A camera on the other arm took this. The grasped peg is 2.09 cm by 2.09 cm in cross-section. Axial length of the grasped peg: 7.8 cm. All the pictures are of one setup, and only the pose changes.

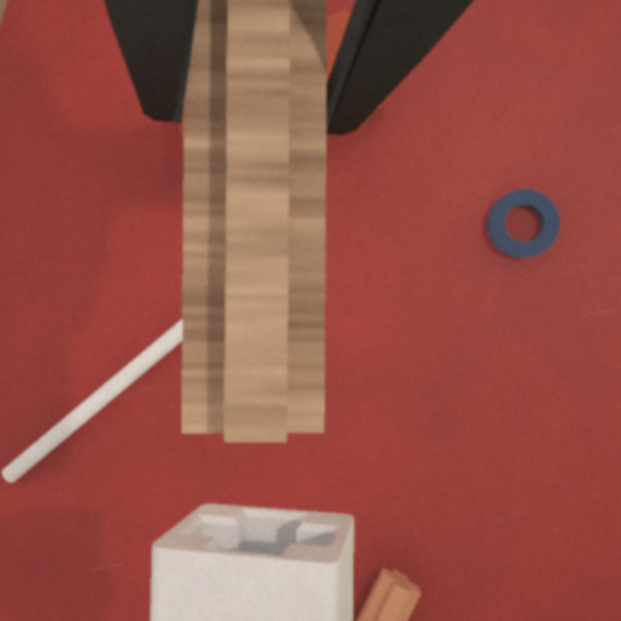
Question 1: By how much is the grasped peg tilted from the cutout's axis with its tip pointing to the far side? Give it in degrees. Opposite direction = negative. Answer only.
4
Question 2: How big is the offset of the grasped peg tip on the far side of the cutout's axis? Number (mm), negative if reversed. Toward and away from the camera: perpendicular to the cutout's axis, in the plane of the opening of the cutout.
-6
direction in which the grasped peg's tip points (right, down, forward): [-0.01, 1.00, -0.01]

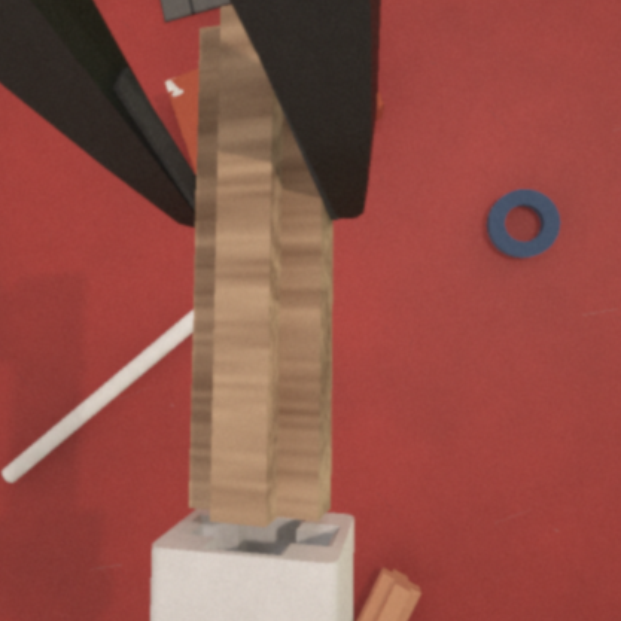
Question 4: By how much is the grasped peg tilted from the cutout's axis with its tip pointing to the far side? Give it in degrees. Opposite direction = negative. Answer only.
0
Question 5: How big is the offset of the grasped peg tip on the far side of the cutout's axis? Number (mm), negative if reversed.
-1
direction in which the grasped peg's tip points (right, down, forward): [-0.02, 1.00, -0.07]

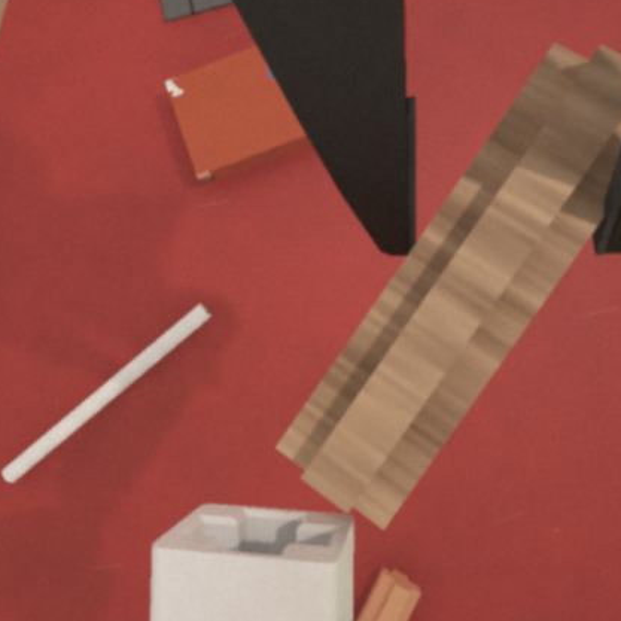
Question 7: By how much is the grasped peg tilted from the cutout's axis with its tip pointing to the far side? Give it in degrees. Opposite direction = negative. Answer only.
5
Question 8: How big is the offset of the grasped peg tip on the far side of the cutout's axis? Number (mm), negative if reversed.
4
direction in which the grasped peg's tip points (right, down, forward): [-0.56, 0.83, 0.05]

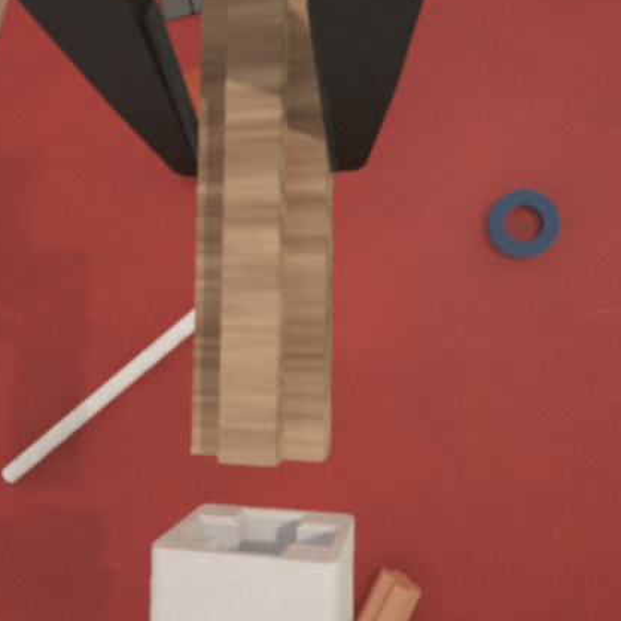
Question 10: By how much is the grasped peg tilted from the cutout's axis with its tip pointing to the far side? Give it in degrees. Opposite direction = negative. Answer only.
0
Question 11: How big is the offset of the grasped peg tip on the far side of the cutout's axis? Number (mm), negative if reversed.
0
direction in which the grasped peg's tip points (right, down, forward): [-0.02, 1.00, -0.07]
